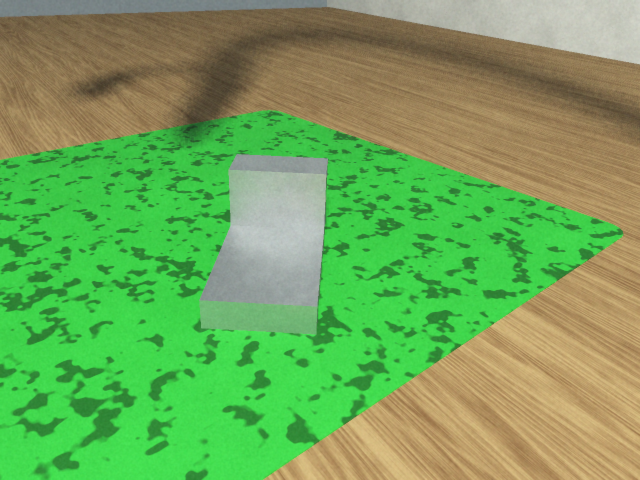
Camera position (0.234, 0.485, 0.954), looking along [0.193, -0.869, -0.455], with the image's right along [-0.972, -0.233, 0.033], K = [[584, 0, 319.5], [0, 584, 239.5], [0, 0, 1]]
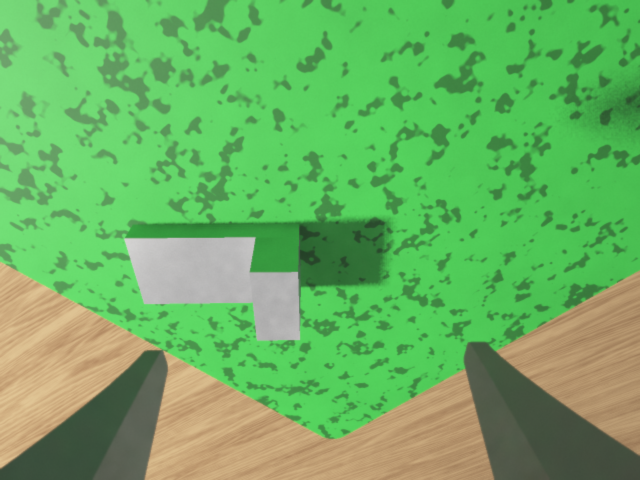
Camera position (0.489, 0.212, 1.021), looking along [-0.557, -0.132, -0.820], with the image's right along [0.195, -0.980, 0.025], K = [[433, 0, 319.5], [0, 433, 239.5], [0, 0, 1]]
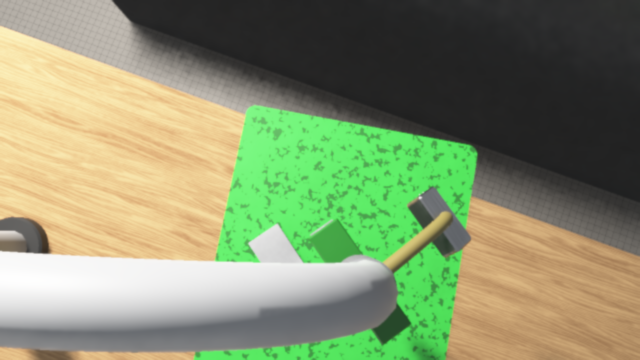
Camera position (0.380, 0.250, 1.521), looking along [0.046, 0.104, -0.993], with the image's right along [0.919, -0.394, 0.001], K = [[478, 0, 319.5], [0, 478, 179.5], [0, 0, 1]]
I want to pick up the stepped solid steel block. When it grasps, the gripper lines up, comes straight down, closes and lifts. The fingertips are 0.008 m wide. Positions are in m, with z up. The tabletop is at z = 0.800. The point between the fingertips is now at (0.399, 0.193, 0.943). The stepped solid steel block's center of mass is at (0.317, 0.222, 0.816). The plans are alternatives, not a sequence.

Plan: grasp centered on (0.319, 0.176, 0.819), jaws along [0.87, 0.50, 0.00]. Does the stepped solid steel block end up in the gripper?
No

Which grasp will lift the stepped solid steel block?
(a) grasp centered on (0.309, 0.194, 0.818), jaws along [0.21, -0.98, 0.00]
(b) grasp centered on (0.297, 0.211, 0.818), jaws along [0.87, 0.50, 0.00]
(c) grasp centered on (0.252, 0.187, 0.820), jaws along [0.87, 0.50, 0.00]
(a)

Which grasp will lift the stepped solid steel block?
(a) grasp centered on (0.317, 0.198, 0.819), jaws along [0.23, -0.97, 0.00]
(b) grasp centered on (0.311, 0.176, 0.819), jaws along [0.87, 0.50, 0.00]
(a)
